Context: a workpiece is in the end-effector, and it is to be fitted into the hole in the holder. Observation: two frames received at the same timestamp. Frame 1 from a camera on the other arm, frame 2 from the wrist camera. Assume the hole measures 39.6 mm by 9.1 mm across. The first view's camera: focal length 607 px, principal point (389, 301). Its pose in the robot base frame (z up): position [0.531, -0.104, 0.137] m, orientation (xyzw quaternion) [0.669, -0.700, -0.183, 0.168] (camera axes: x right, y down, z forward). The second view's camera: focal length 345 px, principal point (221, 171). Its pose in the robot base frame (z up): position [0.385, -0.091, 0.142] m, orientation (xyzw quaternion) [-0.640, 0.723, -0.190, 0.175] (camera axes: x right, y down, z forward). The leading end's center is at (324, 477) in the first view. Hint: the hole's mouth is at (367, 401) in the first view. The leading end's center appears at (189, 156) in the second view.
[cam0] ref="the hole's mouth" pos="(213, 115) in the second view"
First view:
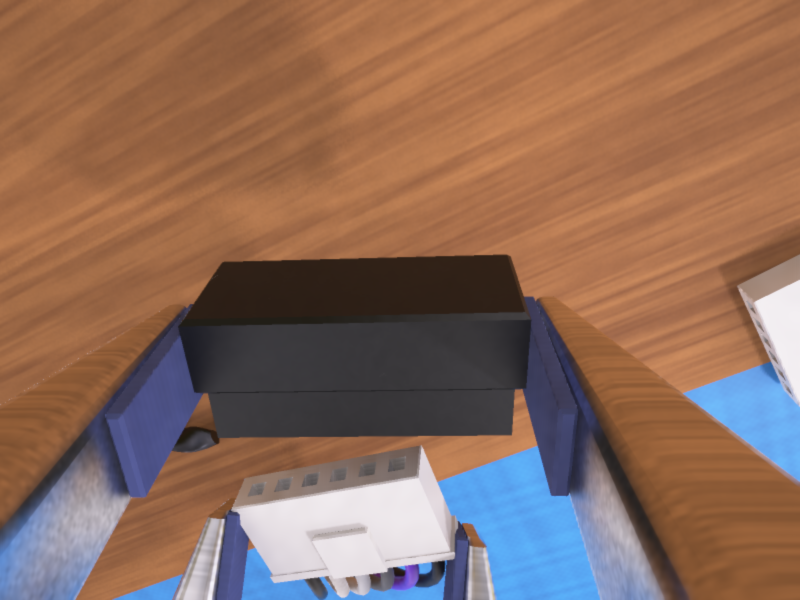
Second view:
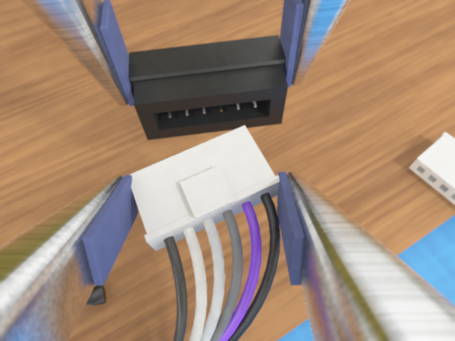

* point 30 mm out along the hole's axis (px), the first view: (376, 517)
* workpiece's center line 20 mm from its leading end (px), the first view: (360, 544)
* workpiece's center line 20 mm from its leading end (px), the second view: (214, 209)
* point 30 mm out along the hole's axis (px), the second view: (223, 191)
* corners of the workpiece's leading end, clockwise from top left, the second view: (126, 175), (244, 124), (245, 139), (136, 187)
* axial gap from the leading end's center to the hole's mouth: 17 mm
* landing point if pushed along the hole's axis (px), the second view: (185, 114)
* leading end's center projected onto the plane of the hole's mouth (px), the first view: (315, 407)
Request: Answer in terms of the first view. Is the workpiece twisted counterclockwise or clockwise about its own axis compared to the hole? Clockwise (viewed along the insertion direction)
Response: counterclockwise
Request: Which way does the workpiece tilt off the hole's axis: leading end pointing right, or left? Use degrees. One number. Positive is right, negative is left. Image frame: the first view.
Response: -16
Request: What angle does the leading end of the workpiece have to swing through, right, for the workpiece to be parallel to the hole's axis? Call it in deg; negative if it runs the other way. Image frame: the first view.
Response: 16
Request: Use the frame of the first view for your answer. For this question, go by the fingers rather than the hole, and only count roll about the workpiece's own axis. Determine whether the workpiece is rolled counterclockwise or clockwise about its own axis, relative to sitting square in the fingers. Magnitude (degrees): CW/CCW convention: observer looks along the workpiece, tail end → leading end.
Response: counterclockwise, 3 degrees
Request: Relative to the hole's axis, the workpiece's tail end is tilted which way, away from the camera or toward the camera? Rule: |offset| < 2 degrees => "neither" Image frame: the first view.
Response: toward
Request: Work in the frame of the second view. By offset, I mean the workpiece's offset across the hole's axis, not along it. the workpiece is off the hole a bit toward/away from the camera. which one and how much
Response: toward, 2 mm
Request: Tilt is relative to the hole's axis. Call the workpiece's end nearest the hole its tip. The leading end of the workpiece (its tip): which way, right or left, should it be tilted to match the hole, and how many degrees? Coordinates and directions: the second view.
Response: Right, 17°
